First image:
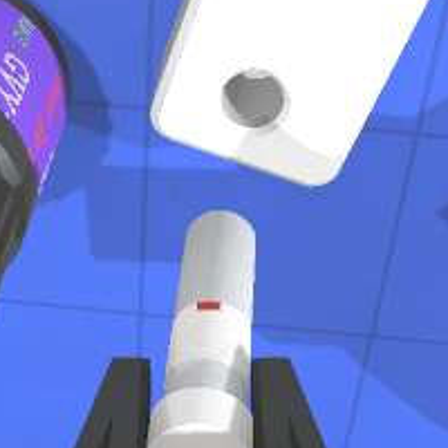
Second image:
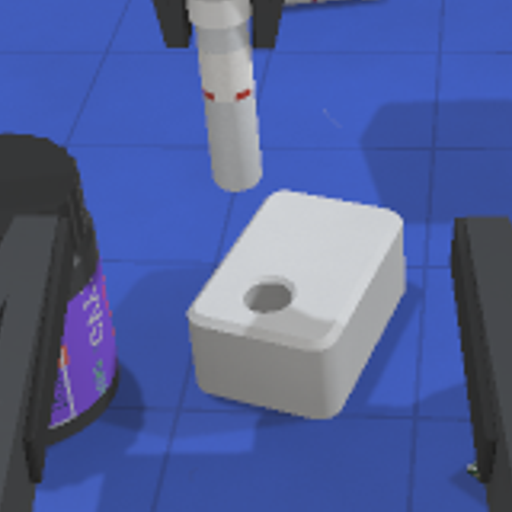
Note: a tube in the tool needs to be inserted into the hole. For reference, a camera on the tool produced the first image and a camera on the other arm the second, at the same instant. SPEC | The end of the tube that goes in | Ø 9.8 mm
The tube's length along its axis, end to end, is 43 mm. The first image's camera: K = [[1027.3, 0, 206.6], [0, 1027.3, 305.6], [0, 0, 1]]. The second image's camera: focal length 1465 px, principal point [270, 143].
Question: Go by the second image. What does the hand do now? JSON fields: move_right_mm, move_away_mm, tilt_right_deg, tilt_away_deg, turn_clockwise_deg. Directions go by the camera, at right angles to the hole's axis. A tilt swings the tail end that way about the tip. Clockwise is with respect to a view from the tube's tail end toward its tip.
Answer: {"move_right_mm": 3.5, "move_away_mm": 3.1, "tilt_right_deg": 0, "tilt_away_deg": -1, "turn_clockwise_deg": 0}
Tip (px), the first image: [221, 236]
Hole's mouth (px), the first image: [252, 103]
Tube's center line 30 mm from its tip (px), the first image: [206, 382]
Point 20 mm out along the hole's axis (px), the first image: [247, 168]
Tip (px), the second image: [237, 178]
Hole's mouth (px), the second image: [267, 293]
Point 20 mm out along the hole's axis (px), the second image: [259, 218]
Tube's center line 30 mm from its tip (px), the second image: [224, 47]
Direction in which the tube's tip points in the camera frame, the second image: [0.07, 0.84, 0.54]
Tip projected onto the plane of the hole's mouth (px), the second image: [251, 304]
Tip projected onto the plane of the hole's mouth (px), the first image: [232, 121]
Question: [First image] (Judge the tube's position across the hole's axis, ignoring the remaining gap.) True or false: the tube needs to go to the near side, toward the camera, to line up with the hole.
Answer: True
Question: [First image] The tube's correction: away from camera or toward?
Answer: Toward the camera.
